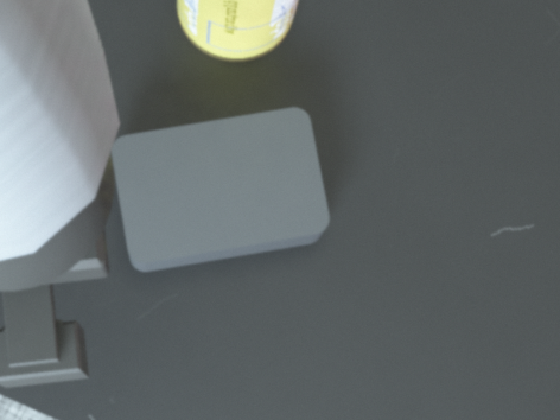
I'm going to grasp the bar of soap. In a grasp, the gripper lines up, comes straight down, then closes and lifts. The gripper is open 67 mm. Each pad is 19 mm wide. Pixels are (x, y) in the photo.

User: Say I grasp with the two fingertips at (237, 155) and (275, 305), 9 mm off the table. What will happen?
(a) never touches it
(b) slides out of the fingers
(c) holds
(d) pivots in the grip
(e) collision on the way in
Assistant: e
